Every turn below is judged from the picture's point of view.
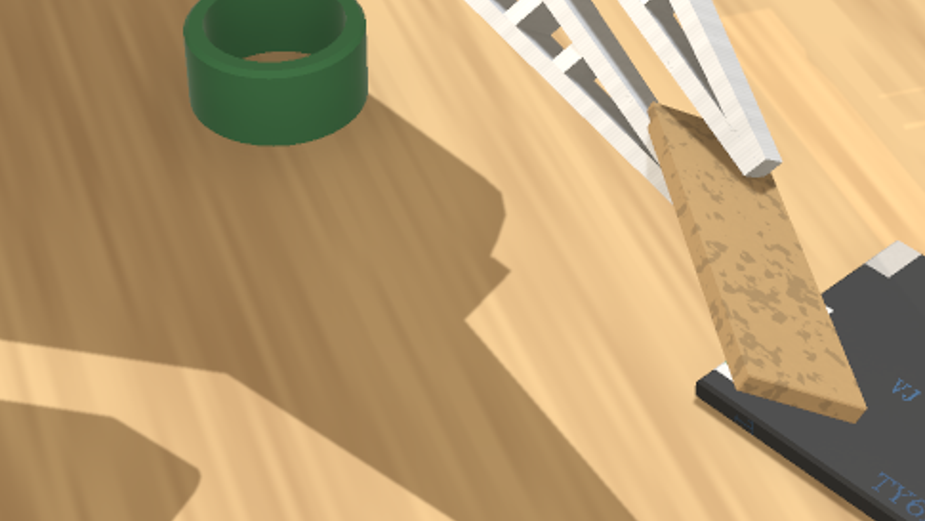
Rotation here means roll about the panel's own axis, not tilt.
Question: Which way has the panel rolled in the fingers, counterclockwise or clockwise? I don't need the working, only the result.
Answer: counterclockwise
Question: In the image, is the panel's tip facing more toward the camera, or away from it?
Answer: toward
